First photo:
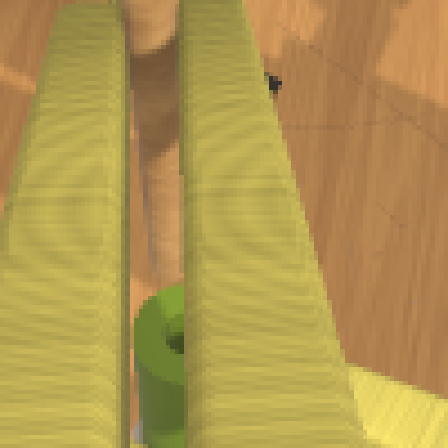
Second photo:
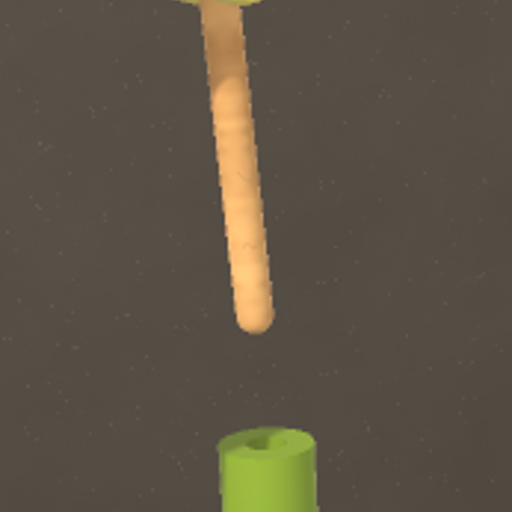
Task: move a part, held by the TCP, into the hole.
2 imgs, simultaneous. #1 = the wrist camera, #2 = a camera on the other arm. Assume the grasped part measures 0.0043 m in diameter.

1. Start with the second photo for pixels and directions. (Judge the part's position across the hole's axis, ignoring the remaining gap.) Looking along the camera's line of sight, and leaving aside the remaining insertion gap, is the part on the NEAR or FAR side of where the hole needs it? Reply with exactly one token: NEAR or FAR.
FAR
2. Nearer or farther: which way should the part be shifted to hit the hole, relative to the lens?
Nearer
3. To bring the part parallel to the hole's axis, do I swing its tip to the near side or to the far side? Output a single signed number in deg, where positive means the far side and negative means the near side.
-1
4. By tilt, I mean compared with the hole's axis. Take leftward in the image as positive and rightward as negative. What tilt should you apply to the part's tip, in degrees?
3°
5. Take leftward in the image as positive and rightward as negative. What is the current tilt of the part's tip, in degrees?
-3°
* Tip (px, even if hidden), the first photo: [172, 268]
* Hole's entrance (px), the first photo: [188, 333]
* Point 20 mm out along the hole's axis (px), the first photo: [183, 235]
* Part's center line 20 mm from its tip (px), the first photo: [163, 172]
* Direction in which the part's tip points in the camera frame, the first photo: [0.05, 0.57, 0.82]
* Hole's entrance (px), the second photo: [266, 443]
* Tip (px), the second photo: [256, 332]
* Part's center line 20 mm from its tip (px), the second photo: [237, 160]
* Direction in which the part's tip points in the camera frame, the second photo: [0.10, 0.92, 0.37]
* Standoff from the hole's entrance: 13.3 mm
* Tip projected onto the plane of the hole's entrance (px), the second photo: [262, 440]
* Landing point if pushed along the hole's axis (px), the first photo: [176, 332]
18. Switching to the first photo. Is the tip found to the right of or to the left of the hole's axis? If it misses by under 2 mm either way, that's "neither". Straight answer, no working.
neither
